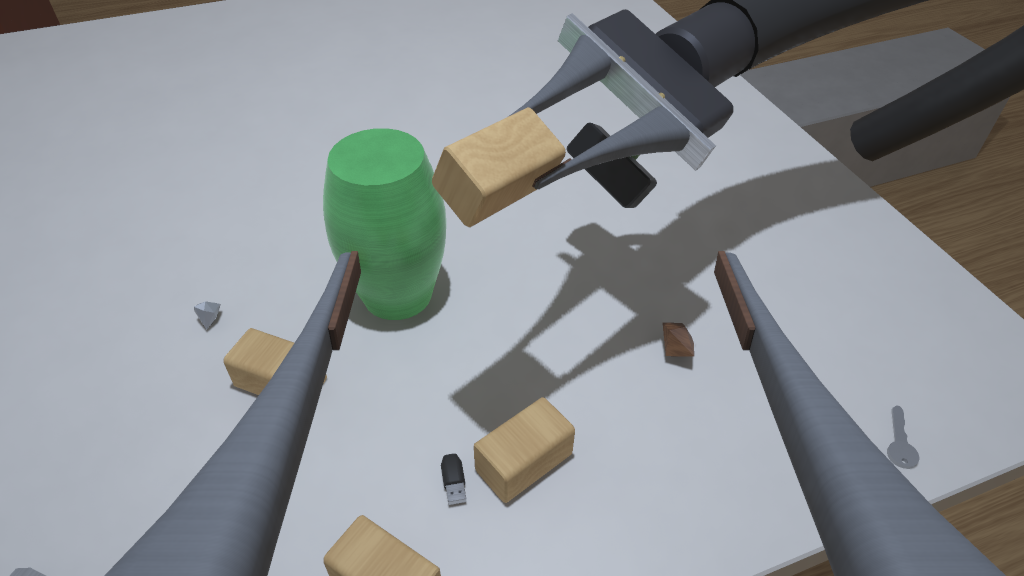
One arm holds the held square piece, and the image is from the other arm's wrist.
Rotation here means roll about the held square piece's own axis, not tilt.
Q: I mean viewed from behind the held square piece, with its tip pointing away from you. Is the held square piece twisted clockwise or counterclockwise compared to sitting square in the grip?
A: Counterclockwise
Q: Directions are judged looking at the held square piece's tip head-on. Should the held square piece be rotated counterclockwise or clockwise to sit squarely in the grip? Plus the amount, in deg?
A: Counterclockwise, 5 degrees
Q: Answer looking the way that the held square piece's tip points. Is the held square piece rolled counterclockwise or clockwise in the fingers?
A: Counterclockwise
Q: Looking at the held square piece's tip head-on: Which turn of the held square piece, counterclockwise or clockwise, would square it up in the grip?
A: Counterclockwise
